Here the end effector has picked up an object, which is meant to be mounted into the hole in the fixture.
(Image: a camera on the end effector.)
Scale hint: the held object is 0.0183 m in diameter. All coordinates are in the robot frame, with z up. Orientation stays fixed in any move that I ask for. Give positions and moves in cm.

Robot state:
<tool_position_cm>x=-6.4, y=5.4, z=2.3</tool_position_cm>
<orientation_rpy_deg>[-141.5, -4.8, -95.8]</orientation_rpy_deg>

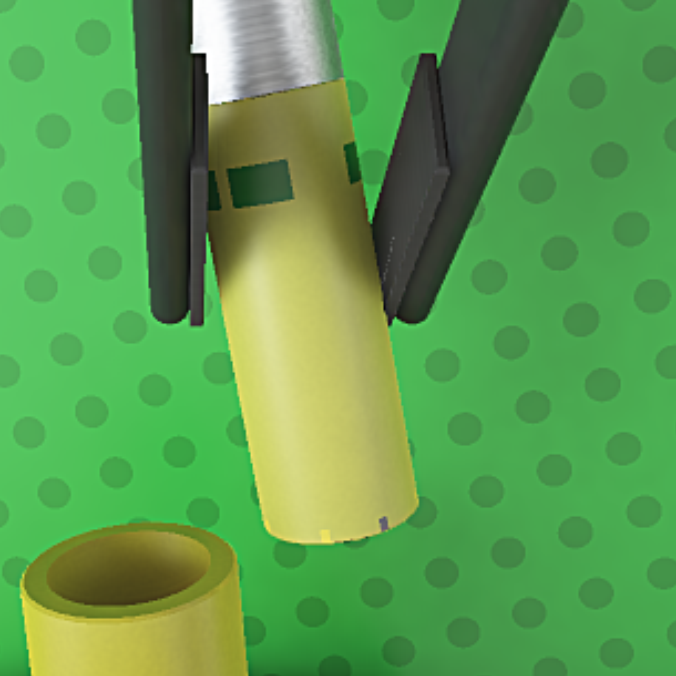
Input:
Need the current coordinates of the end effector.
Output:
x=-6.4, y=5.4, z=2.3
